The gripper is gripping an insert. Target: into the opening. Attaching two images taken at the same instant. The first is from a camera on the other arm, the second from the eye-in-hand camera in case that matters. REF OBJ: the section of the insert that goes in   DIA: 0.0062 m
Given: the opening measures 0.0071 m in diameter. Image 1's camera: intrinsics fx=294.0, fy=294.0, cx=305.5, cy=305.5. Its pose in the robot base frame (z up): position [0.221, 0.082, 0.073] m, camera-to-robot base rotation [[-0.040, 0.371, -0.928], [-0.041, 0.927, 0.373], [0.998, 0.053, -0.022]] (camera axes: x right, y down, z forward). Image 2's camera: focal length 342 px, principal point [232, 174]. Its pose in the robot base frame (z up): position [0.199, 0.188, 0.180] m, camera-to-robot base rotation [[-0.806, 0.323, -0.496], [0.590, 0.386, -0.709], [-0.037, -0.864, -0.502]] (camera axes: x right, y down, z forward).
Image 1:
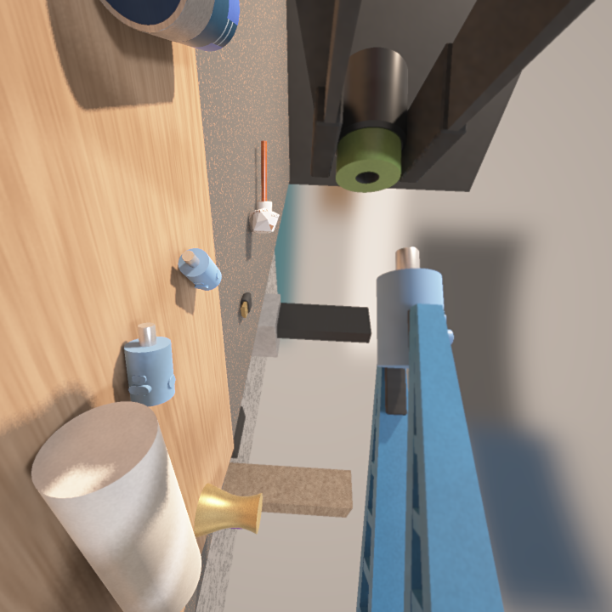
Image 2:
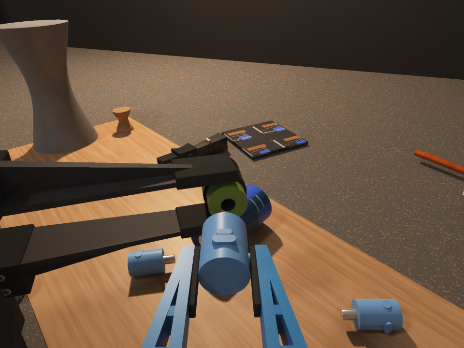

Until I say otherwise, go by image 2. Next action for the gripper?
Swing the insert's back end 8 degrees to the right, pivoting on its tip. Shift the insert 2.9 mm to the right and 11.2 mm away from the viewer. Then guide it straight in.
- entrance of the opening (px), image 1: [367, 177]
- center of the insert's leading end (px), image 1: [406, 251]
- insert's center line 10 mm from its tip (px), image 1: [408, 286]
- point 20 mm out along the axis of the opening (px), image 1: [365, 243]
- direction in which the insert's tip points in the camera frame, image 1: [0.05, -0.97, 0.23]
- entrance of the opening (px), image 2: [228, 204]
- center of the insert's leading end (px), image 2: [224, 217]
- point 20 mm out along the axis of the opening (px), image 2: [235, 231]
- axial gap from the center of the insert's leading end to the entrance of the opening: 23.3 mm
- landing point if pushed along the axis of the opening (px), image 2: [217, 186]
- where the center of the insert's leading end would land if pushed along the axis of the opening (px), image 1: [408, 170]
